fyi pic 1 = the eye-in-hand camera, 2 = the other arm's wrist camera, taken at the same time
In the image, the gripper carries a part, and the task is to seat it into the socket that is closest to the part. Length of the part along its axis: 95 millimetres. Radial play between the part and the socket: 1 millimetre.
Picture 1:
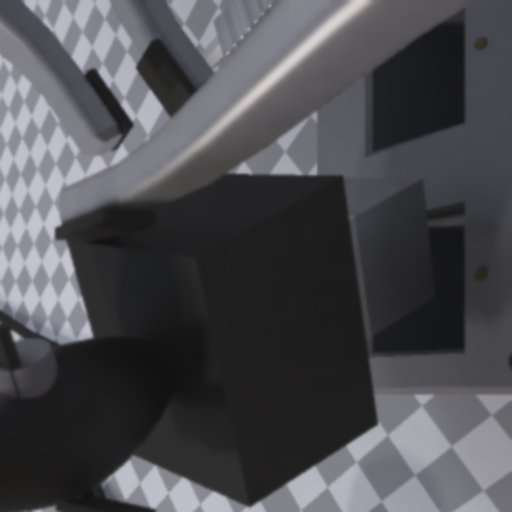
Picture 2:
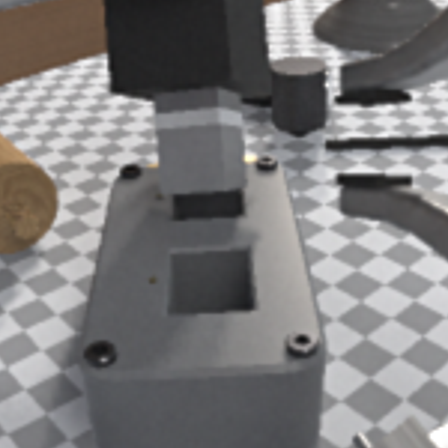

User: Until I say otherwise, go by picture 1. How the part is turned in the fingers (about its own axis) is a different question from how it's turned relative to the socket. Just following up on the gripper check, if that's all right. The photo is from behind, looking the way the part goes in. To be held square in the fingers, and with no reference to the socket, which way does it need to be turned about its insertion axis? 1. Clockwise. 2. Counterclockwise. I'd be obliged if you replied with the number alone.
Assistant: 2
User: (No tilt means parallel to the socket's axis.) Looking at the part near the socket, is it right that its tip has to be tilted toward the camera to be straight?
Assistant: Yes
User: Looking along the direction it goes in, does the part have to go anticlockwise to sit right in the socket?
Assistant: Yes
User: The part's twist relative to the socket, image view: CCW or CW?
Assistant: CW
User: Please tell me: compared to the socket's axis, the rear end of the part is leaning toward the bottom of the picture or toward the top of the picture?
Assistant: Down
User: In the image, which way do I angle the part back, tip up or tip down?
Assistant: Tip down
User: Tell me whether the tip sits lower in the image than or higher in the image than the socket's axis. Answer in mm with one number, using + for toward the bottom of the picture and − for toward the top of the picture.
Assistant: -9
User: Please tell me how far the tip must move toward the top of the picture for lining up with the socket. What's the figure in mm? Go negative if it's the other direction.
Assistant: -9
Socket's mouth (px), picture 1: [412, 284]
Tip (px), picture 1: [385, 234]
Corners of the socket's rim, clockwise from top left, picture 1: [368, 227], [460, 207], [460, 348], [368, 353]
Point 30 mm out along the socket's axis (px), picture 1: [272, 280]
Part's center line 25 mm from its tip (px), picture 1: [283, 294]
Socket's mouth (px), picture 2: [207, 194]
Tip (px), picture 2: [206, 191]
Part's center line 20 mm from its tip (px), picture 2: [200, 114]
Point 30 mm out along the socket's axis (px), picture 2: [199, 91]
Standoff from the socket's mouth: 6 mm
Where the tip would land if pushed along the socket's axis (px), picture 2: [207, 211]
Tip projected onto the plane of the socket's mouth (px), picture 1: [412, 235]
